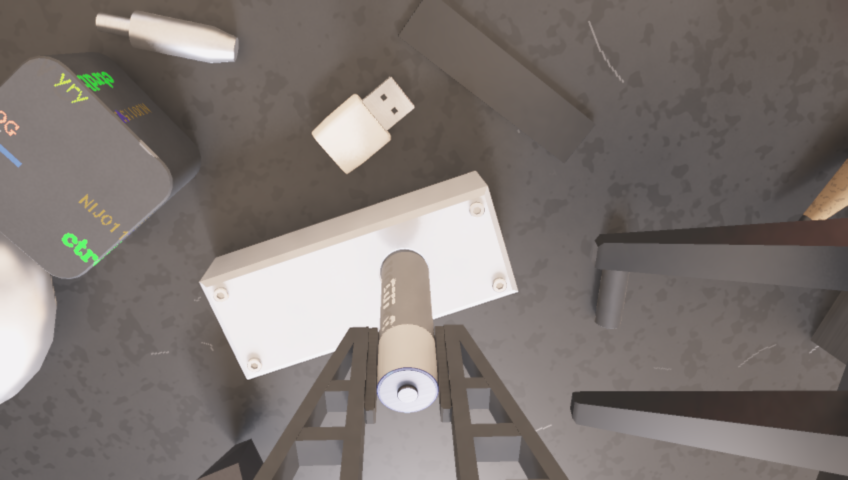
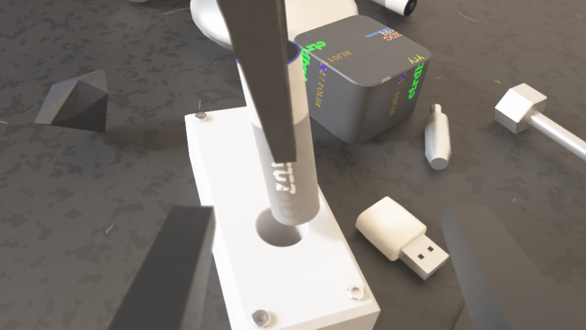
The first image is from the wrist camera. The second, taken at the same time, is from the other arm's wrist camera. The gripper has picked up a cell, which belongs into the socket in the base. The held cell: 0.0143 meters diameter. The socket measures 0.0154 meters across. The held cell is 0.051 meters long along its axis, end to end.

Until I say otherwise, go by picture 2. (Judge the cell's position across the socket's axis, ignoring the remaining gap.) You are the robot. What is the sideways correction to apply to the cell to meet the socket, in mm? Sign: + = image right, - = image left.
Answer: -3.6 mm
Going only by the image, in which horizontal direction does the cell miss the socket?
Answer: Rightward
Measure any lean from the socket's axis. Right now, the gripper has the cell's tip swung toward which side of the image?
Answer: Right
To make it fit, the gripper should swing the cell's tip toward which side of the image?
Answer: Left
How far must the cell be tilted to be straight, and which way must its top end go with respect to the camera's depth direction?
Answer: 2 degrees, top end toward the camera
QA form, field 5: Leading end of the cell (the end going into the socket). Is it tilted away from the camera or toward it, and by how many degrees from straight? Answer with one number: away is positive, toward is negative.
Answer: -2°
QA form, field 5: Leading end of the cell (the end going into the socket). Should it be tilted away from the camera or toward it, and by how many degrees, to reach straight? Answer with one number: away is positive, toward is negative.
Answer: 2°
